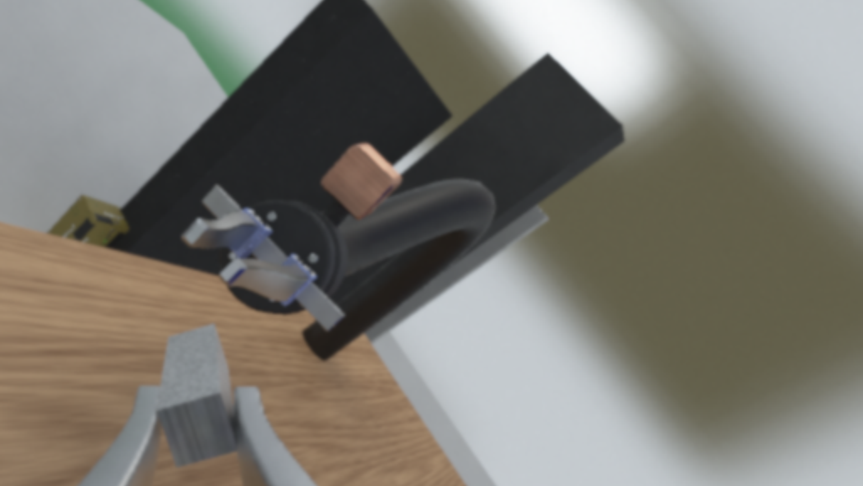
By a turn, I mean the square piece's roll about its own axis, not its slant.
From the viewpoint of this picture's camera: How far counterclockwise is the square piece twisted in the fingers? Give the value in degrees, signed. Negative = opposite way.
17

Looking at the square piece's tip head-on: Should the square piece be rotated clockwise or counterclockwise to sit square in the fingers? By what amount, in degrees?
Counterclockwise, 17°
